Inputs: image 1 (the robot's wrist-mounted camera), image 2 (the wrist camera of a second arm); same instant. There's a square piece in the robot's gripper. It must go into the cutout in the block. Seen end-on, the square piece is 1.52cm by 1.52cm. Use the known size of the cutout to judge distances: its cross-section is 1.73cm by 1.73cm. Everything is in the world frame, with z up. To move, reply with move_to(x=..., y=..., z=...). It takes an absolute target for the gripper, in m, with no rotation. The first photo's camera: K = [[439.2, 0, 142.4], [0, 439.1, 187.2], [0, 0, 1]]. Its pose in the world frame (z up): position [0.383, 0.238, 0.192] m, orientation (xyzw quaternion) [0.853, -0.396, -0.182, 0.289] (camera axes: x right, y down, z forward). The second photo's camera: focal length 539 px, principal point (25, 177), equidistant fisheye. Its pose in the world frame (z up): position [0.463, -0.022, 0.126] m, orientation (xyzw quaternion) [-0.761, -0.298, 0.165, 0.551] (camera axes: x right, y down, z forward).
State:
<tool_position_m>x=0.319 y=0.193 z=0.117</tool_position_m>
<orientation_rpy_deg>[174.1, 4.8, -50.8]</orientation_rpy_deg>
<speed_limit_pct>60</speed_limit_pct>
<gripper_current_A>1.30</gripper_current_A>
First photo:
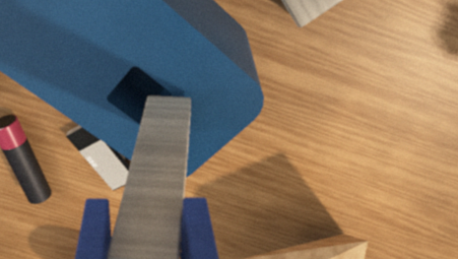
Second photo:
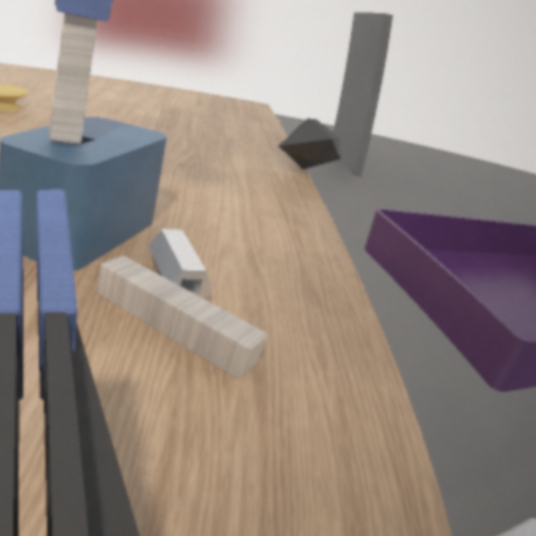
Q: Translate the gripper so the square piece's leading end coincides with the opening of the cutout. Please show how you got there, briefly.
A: Now at x=0.319 y=0.193 z=0.117
Move by x=-0.002 y=0.012 z=-0.002
x: 0.319 - 0.002 = 0.317
y: 0.193 + 0.012 = 0.205
z: 0.117 - 0.002 = 0.115
Answer: move_to(x=0.317, y=0.205, z=0.115)
